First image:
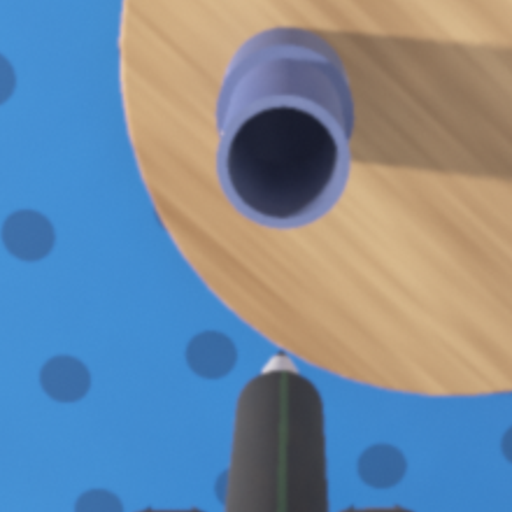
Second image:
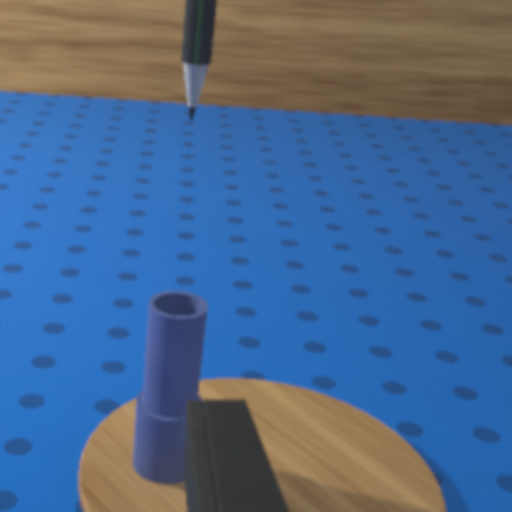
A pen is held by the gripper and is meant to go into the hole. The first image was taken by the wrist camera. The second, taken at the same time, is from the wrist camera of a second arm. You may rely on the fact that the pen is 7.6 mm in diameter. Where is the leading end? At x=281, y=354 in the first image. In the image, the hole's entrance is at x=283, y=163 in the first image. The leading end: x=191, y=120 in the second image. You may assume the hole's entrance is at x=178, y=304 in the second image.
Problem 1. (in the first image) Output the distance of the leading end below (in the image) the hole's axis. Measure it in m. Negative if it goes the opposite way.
0.007

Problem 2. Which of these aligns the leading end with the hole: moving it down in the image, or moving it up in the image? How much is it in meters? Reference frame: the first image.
Up, 0.007 m
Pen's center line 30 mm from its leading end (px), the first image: x=277, y=490
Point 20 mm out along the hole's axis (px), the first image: x=281, y=198
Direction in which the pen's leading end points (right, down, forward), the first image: [0.00, -0.39, 0.92]
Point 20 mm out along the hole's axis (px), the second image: x=183, y=242
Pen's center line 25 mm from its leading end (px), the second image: x=200, y=15
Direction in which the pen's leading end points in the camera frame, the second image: [-0.05, 0.84, 0.54]
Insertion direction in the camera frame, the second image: [-0.05, 0.84, 0.54]
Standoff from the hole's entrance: 0.057 m
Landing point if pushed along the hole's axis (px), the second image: x=174, y=314
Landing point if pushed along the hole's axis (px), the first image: x=285, y=211
